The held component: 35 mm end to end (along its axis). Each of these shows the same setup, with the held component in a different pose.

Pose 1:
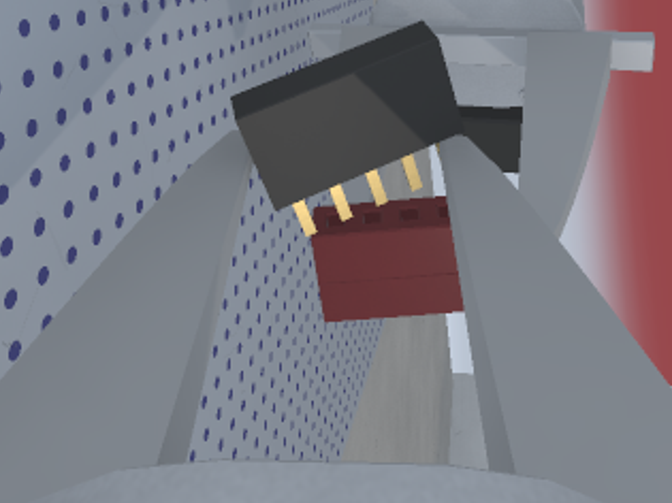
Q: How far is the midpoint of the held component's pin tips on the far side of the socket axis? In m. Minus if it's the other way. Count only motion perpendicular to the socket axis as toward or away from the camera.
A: 0.000
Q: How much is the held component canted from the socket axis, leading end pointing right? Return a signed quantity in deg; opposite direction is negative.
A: +10
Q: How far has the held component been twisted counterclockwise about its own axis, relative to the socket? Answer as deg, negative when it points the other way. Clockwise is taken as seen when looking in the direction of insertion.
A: +15
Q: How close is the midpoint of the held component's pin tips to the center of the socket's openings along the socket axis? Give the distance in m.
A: 0.004 m

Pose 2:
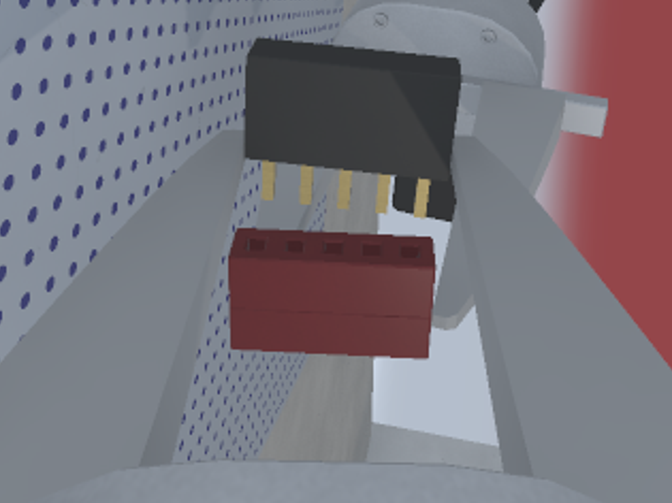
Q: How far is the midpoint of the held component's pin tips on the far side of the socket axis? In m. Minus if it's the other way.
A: +0.004
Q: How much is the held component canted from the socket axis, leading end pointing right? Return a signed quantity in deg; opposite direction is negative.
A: -2
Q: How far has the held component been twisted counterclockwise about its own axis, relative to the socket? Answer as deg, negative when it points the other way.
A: -3
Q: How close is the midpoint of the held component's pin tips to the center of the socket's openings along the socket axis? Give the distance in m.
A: 0.007 m

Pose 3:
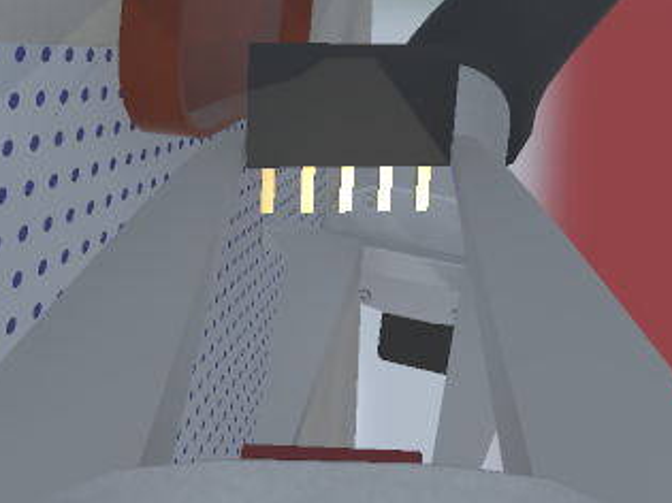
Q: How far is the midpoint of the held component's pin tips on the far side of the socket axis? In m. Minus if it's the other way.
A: 0.000
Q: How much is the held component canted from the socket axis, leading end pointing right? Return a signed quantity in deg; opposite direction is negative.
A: 0
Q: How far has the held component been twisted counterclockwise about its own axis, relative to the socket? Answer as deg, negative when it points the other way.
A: +8
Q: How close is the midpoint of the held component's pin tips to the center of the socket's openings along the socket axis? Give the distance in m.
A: 0.065 m

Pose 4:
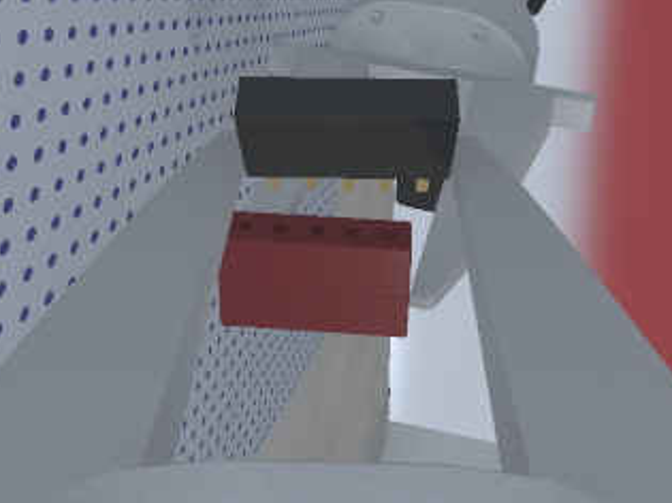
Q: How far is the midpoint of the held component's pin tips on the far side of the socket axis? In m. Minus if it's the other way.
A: +0.002
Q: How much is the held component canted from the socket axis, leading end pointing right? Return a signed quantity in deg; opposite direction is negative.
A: +2
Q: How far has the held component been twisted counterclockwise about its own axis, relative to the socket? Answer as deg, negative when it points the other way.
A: +3
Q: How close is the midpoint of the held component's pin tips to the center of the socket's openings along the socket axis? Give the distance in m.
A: 0.010 m

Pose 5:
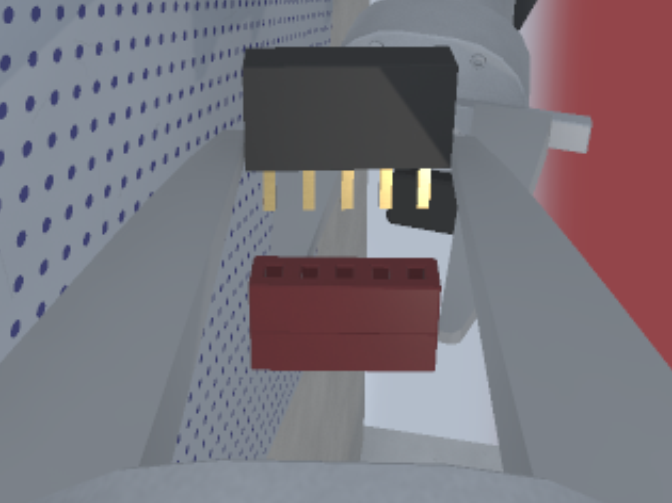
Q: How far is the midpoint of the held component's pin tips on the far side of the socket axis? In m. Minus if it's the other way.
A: -0.004
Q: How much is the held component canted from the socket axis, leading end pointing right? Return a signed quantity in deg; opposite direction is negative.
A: 0
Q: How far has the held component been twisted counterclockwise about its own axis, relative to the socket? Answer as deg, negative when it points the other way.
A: +4
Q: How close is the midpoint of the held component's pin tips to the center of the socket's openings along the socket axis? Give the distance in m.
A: 0.020 m

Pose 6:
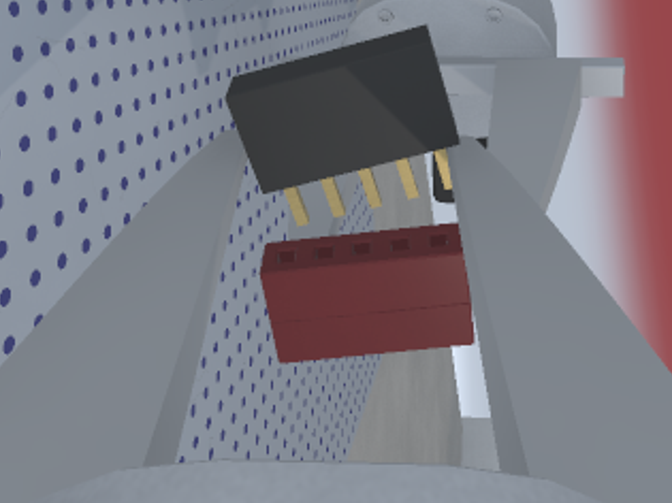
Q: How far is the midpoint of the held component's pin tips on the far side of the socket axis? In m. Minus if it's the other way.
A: +0.004
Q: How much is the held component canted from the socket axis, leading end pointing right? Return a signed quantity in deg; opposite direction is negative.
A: +9
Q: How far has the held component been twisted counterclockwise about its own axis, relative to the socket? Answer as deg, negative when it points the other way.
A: 0
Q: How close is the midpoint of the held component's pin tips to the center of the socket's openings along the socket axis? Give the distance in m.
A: 0.007 m

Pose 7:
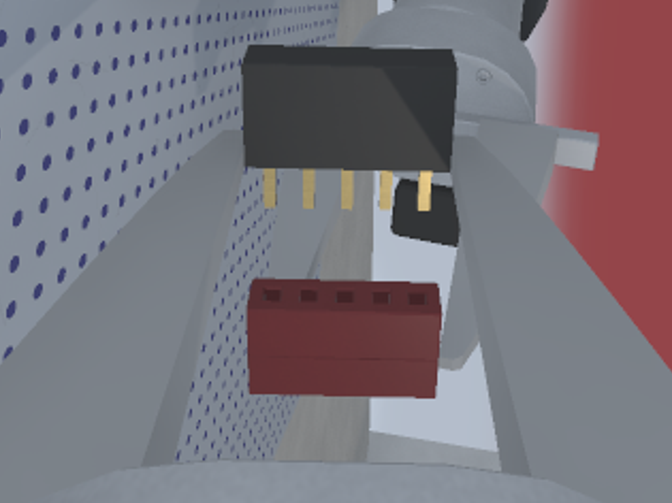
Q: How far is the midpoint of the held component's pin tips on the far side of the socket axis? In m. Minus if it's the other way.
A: 0.000
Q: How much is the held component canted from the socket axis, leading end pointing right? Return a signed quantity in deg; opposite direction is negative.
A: 0
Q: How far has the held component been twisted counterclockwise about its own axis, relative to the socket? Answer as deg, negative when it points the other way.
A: 0
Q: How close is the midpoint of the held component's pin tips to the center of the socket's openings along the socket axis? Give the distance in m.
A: 0.023 m

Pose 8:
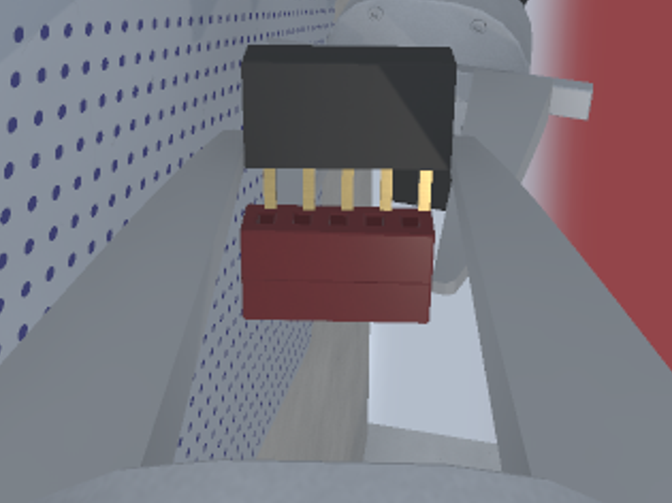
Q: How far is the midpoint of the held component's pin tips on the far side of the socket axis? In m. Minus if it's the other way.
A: -0.007
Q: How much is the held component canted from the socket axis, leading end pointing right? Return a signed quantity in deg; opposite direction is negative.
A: 0
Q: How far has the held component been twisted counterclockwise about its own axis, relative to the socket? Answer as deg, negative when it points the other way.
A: +1
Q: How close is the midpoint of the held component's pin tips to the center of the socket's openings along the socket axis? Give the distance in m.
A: 0.008 m
